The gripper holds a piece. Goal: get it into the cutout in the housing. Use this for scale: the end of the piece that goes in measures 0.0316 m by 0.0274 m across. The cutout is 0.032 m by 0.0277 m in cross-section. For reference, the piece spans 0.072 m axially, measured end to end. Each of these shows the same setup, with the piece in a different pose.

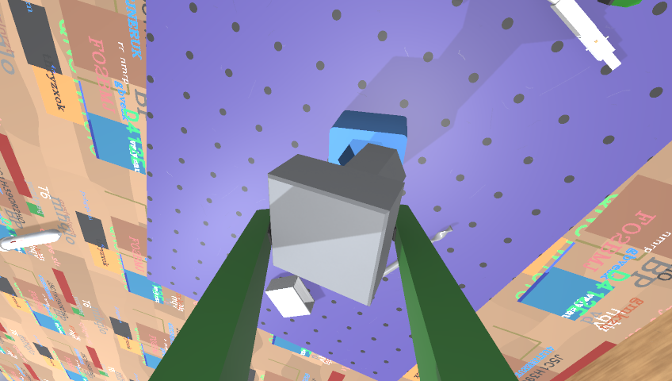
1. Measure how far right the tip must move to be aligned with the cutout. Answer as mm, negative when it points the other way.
-8.6

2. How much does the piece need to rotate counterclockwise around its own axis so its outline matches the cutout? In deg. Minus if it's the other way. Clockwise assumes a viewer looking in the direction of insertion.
2
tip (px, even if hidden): (378, 168)
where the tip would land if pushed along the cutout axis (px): (379, 165)

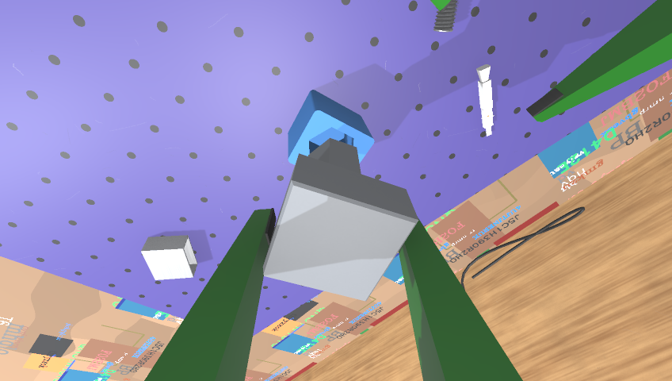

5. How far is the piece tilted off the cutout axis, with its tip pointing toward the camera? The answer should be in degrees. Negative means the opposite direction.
-7

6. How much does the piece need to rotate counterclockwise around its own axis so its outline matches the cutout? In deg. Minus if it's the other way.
-11
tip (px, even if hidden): (334, 163)
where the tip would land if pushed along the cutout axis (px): (330, 147)

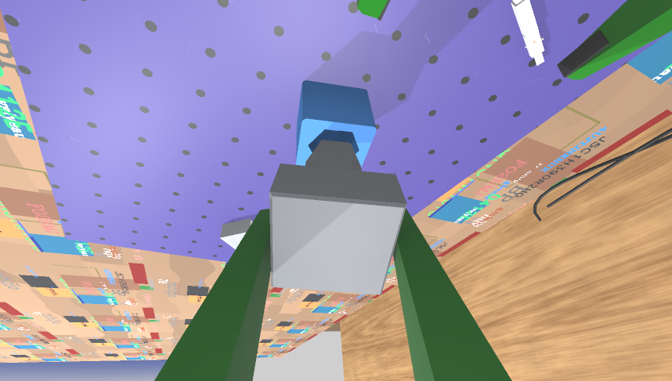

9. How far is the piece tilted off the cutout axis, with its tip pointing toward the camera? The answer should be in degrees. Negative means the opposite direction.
-22

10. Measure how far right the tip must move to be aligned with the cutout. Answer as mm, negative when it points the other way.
1.1

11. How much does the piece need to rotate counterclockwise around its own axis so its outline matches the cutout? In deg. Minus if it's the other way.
-5
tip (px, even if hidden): (333, 163)
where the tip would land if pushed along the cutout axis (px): (332, 146)

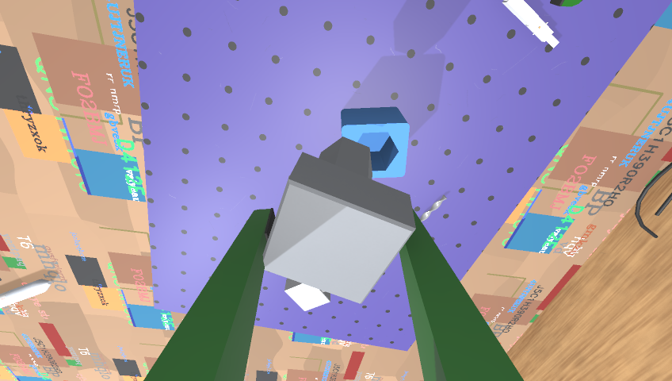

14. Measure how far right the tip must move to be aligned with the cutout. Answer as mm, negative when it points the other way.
17.7

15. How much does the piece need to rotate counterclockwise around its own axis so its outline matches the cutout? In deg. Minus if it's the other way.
23
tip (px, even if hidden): (347, 162)
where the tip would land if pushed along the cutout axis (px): (345, 143)

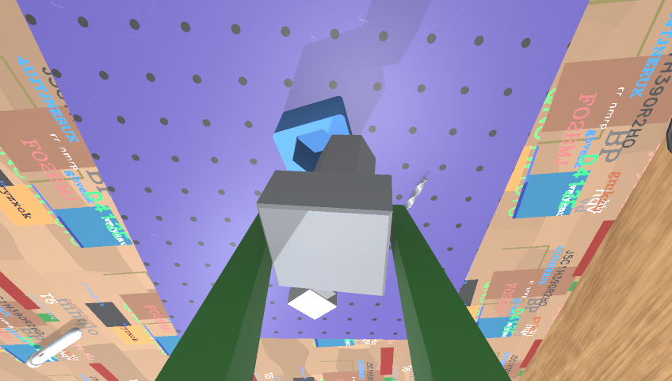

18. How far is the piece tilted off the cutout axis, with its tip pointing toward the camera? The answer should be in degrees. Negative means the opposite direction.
3

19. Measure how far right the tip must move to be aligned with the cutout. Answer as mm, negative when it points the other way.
-17.5

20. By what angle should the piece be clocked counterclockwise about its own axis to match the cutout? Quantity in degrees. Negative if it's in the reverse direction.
14
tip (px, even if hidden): (347, 156)
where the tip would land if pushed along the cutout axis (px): (346, 148)

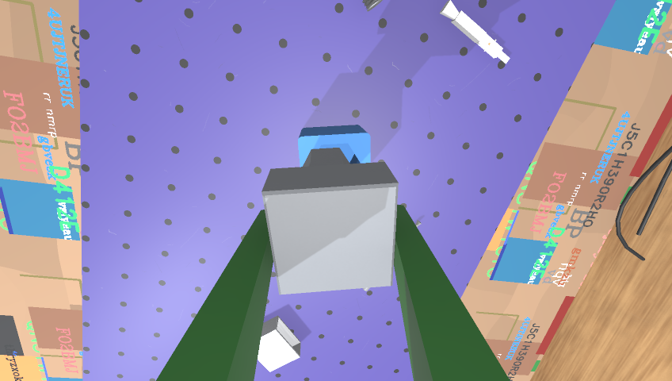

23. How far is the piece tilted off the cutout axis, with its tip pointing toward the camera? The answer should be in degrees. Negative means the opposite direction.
5

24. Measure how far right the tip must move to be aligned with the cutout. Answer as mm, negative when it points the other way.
5.7

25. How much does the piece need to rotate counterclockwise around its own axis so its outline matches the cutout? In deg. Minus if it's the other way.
0
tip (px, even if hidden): (326, 170)
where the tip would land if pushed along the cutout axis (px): (326, 166)

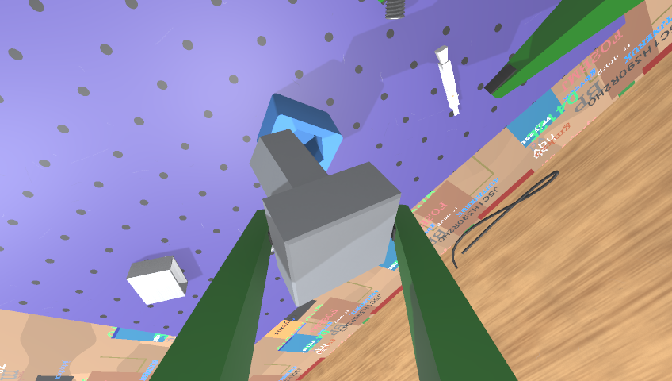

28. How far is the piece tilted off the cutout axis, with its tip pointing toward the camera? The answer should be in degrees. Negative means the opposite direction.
8

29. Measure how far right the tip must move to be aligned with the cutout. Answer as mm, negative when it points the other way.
13.1
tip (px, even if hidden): (277, 153)
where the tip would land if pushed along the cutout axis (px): (274, 137)

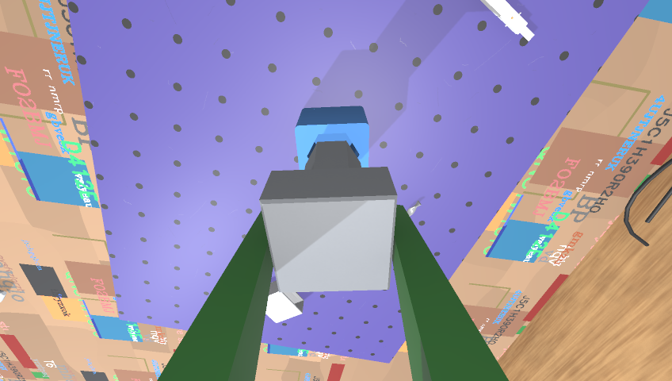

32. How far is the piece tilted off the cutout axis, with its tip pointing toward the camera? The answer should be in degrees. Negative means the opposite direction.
0

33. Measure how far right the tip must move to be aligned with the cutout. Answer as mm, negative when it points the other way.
0.0

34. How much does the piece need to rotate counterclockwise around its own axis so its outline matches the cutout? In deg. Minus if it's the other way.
0
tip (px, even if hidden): (333, 163)
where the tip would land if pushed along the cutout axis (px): (333, 155)
